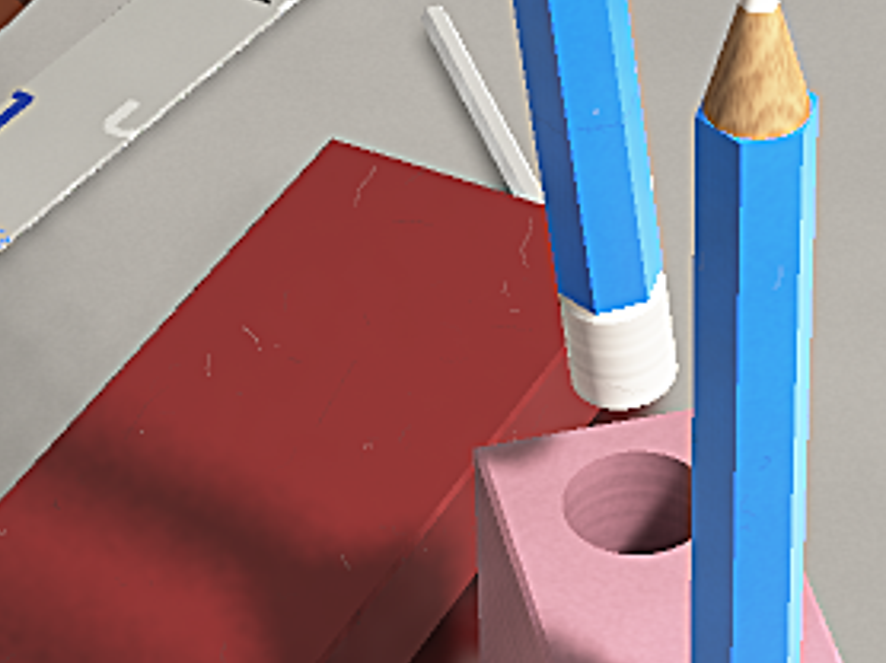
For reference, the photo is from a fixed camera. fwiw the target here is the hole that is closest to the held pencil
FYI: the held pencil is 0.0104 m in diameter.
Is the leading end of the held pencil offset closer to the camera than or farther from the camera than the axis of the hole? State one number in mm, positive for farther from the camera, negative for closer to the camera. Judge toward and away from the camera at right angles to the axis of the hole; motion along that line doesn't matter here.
1.2
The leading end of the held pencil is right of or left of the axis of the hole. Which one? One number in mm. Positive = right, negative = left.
-1.2
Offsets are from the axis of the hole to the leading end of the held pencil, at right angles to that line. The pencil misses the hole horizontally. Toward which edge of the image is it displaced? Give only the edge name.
left
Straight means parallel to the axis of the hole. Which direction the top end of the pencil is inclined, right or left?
It is inclined to the left.
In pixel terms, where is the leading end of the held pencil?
(625, 379)
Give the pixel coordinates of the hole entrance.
(637, 502)
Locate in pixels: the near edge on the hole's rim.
(637, 555)
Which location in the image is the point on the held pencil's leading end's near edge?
(625, 409)
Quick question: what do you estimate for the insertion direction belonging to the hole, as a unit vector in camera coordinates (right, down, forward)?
[-0.02, 0.82, 0.57]
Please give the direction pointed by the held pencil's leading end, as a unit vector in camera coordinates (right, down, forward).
[0.08, 0.79, 0.60]
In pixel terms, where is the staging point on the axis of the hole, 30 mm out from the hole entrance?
(637, 270)
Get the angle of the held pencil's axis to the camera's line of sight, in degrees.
47
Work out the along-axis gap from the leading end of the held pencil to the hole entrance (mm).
15.2
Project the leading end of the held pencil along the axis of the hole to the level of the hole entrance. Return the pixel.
(625, 494)
